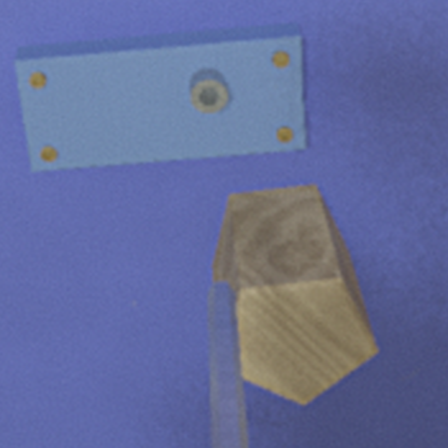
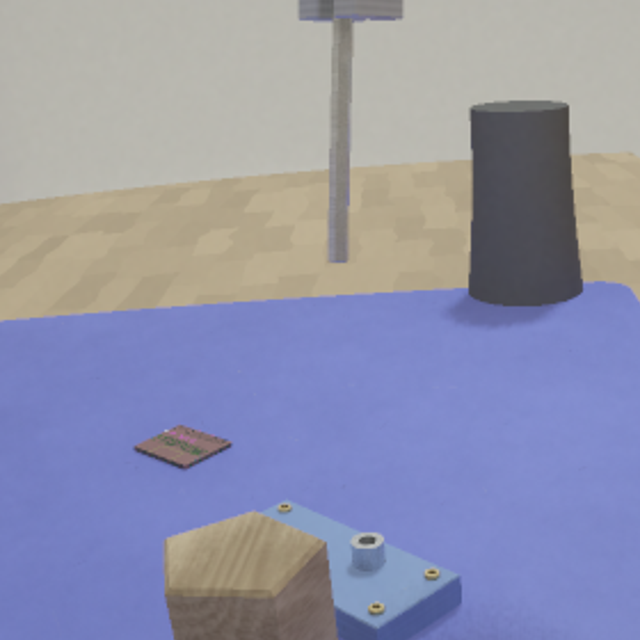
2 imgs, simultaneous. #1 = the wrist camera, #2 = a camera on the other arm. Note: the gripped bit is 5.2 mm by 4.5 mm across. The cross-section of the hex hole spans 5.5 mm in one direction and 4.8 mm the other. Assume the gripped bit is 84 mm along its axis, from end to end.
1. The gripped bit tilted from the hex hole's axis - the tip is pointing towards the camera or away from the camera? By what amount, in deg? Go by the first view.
Away, 8.9 degrees
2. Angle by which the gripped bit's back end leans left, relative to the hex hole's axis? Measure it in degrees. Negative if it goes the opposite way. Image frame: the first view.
0.9
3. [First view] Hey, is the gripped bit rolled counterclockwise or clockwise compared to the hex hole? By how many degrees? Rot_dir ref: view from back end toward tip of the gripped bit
Hard to tell from this view: somewhere between 22.0 degrees clockwise and 11.0 degrees counterclockwise. A closer look or another angle would help.
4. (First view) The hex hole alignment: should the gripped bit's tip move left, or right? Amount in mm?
Right, 2 mm
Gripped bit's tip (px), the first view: (221, 292)
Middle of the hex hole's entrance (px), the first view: (209, 96)
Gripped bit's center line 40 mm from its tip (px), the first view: (229, 427)
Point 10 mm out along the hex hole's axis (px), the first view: (211, 115)
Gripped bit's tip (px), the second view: (337, 262)
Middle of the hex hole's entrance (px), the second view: (367, 540)
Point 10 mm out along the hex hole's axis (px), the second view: (364, 508)
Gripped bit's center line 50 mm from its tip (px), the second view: (342, 61)
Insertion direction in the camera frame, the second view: [0.07, 0.92, 0.39]
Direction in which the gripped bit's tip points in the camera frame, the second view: [-0.03, 0.96, 0.27]
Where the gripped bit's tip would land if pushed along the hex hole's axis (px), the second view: (363, 538)
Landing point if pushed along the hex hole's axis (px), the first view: (202, 97)
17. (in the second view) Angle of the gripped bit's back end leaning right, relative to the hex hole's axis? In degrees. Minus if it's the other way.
5.9
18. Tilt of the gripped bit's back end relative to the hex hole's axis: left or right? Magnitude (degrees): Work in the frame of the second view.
Right, 5.9 degrees
